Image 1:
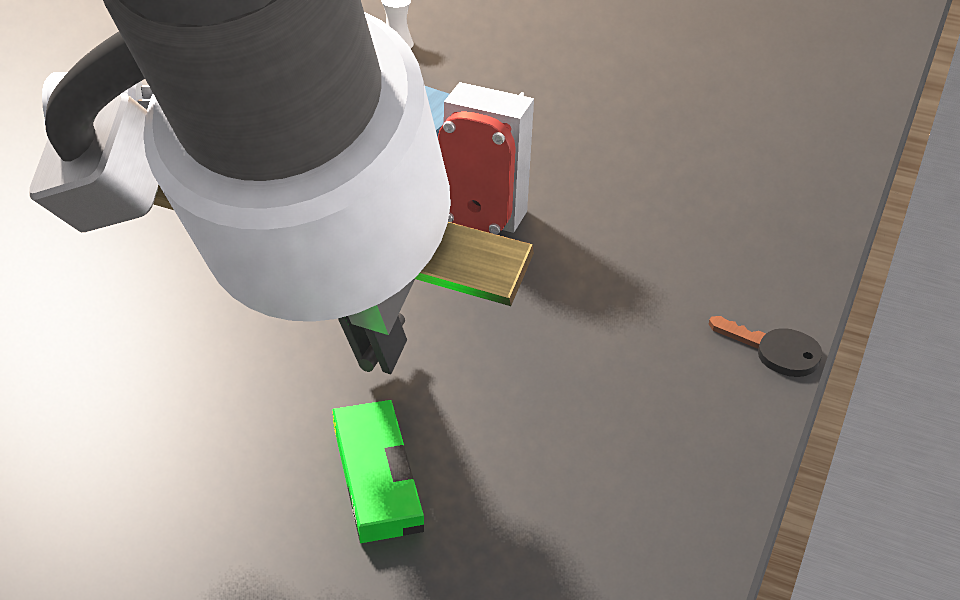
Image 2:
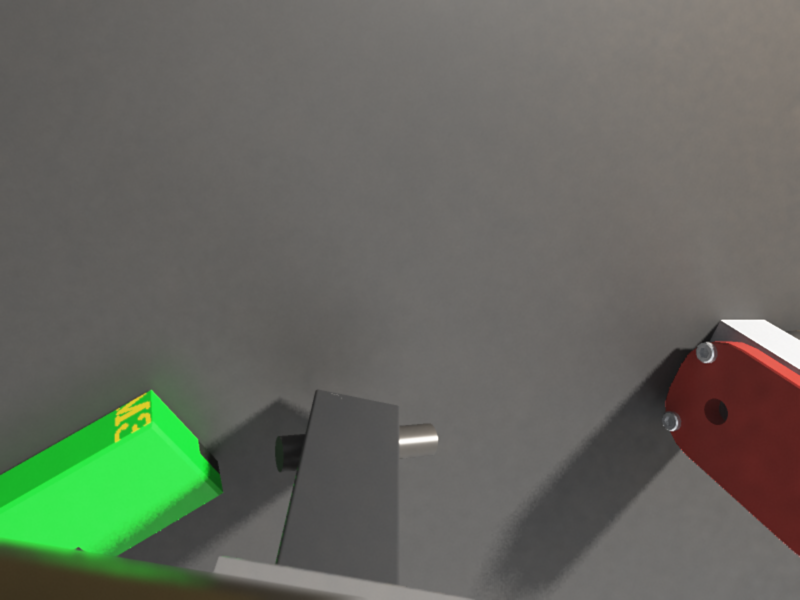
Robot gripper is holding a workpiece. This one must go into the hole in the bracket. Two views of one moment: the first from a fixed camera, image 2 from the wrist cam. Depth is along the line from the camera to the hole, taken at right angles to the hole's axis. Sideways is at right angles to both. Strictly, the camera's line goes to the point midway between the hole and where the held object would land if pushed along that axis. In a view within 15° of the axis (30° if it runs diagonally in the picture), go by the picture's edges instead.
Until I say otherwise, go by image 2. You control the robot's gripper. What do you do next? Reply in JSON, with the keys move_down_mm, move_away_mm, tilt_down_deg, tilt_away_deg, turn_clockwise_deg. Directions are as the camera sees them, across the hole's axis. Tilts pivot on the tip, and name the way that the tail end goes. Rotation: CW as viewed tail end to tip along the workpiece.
{"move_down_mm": 0.1, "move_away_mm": 0.0, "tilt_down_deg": 0, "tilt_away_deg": 0, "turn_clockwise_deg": 0}
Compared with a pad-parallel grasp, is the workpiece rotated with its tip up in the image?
yes
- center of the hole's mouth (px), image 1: [474, 206]
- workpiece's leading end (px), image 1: [398, 318]
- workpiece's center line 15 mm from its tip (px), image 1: [381, 342]
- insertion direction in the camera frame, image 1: [0.36, -0.58, 0.73]
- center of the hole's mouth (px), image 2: [715, 411]
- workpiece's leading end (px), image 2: [430, 439]
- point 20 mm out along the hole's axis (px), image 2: [657, 417]
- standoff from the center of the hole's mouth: 80 mm
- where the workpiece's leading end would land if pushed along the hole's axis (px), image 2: [715, 411]
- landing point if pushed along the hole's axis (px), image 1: [474, 206]
